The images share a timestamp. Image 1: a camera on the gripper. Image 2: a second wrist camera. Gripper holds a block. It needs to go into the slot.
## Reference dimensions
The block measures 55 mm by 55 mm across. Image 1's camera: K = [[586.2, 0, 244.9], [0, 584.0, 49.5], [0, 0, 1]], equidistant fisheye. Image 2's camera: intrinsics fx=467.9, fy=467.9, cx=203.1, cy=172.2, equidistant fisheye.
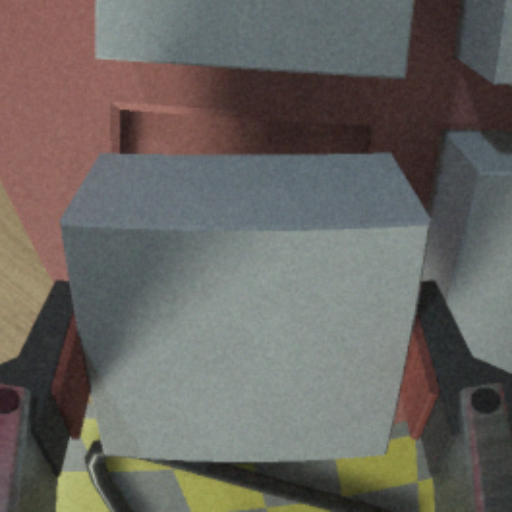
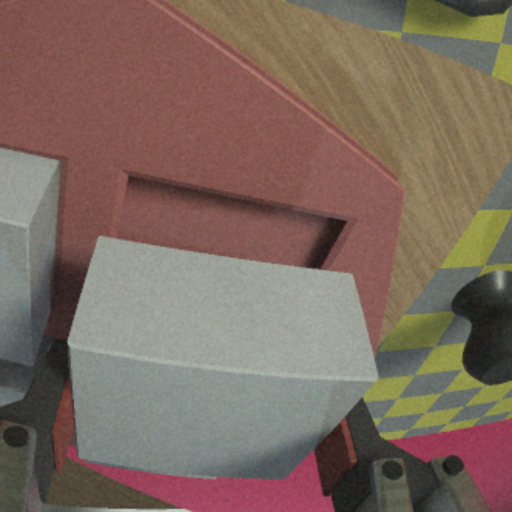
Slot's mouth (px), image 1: [238, 232]
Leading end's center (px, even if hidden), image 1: [245, 275]
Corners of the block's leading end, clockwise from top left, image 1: [104, 154], [386, 154], [362, 364], [128, 364]
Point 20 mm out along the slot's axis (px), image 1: [235, 280]
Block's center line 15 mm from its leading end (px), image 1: [245, 320]
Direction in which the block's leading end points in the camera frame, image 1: [0.00, -0.21, 0.98]
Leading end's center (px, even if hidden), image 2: [206, 332]
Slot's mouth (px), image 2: [213, 279]
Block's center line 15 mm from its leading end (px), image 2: [204, 384]
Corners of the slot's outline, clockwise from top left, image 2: [127, 177], [348, 223], [274, 348], [103, 321]
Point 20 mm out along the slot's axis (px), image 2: [213, 338]
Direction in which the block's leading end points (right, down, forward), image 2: [0.03, -0.56, 0.83]
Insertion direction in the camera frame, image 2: [0.01, -0.56, 0.83]
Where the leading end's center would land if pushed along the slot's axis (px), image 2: [207, 279]
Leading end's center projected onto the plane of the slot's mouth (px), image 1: [246, 231]

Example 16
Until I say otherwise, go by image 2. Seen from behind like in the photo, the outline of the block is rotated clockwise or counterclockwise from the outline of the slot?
counterclockwise

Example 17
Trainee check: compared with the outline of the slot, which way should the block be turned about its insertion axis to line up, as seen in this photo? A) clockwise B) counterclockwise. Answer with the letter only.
A

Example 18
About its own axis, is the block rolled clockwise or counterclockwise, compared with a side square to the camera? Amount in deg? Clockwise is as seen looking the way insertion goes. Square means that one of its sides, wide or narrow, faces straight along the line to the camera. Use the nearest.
9.3° clockwise

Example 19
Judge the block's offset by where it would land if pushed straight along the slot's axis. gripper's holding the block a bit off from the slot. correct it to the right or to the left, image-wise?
to the right

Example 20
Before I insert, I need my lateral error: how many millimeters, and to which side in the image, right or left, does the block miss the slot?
1.9 mm, left
